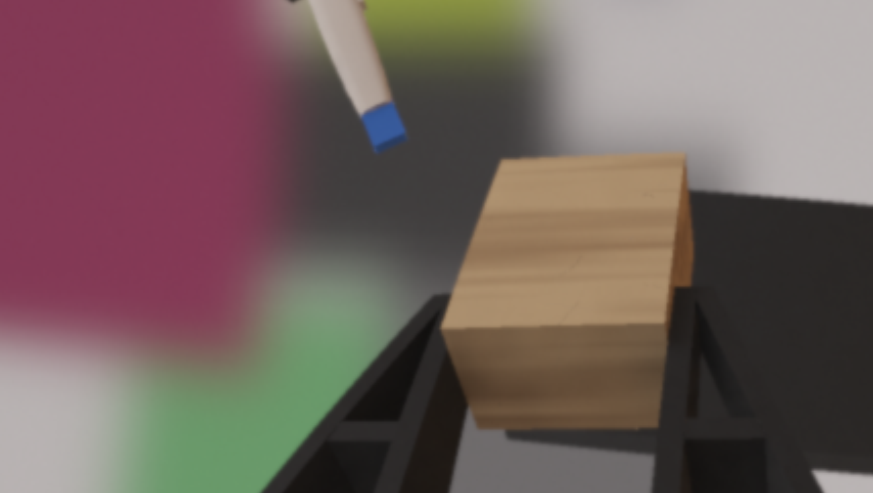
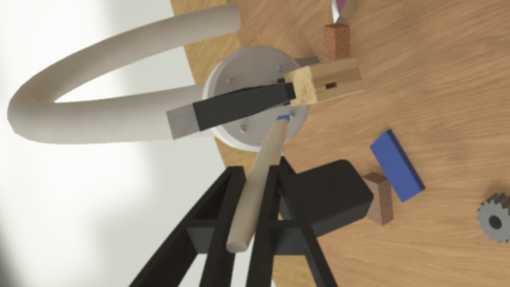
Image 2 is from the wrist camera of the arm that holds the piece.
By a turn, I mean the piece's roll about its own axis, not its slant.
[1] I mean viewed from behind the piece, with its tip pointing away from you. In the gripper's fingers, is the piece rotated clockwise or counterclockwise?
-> counterclockwise
